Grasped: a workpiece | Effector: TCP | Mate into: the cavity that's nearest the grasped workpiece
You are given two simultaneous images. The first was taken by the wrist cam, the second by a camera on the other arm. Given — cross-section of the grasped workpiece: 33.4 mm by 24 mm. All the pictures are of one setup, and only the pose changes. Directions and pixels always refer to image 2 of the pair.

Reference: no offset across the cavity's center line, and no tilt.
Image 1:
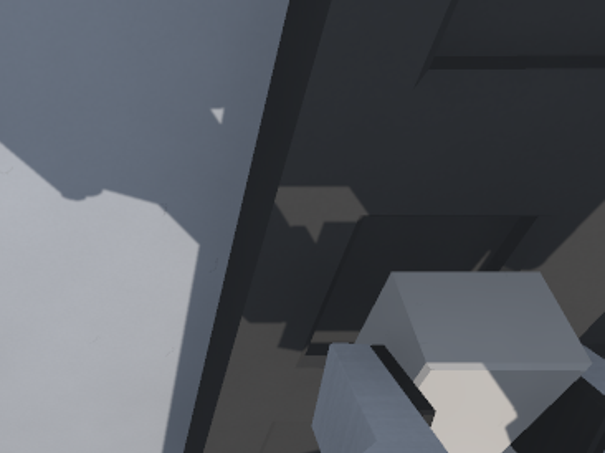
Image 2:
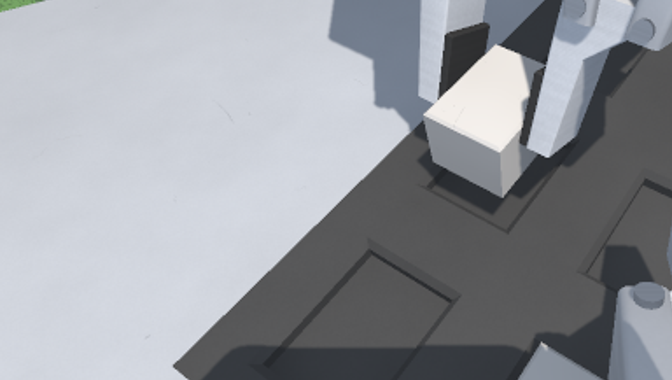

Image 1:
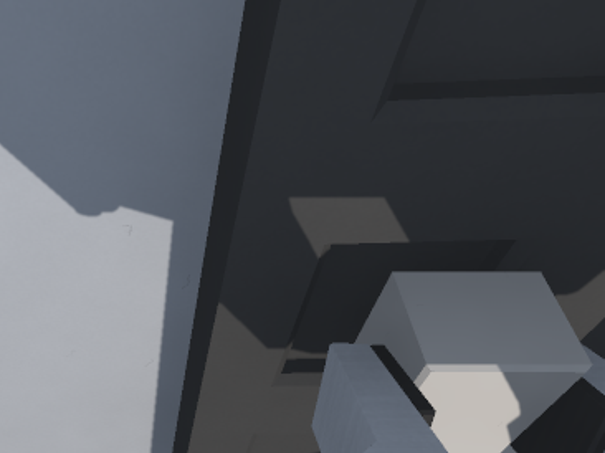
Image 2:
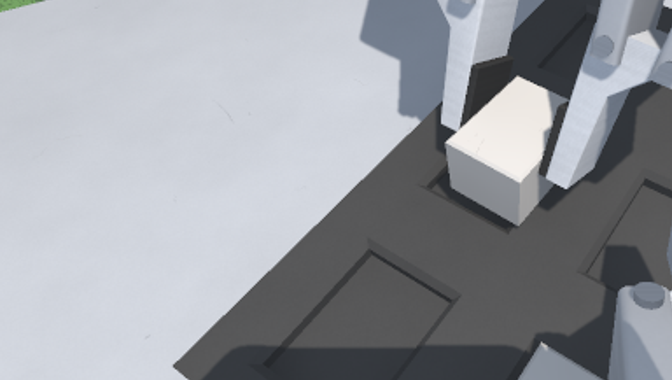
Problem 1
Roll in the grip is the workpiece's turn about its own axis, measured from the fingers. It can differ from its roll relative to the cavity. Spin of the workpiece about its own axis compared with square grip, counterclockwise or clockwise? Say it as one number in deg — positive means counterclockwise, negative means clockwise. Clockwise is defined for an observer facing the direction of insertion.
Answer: 0
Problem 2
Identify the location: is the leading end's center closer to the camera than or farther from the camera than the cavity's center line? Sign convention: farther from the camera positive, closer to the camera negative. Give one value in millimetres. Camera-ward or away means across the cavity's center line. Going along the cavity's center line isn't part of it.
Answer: -5
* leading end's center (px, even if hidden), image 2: [517, 172]
